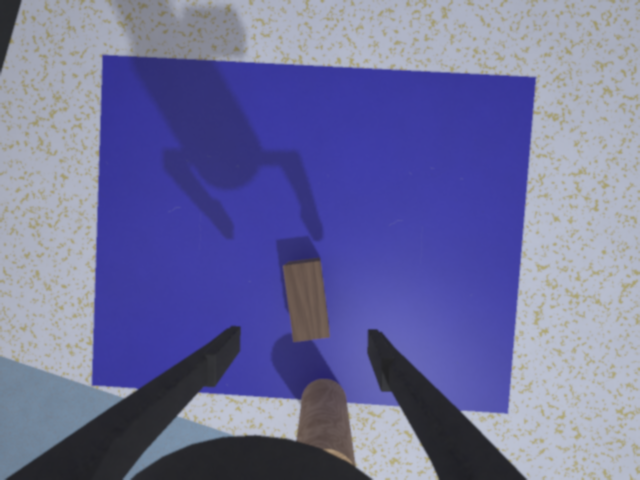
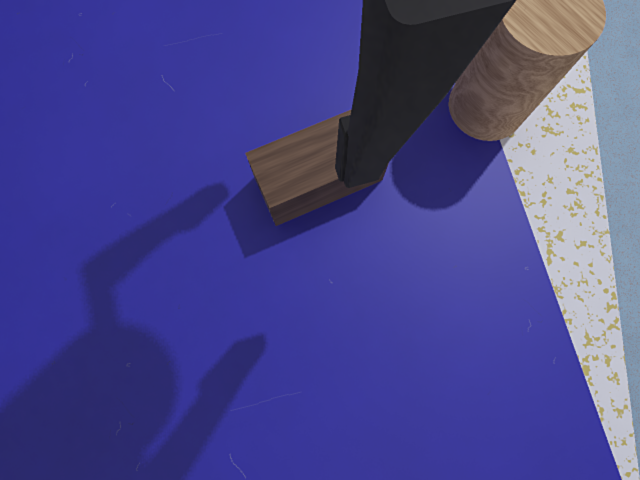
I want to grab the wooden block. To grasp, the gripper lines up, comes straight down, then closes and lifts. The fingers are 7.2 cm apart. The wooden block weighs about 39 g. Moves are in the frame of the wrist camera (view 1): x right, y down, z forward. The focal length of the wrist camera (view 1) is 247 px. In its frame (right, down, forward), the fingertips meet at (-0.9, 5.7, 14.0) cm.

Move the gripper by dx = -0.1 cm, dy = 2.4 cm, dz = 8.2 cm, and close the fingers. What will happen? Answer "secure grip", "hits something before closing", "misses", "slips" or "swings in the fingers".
secure grip

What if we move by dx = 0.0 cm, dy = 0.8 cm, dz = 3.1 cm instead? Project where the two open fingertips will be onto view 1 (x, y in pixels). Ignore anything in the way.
(255, 332) and (358, 334)

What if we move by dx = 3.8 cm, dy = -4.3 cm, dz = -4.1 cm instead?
(301, 272) and (480, 276)
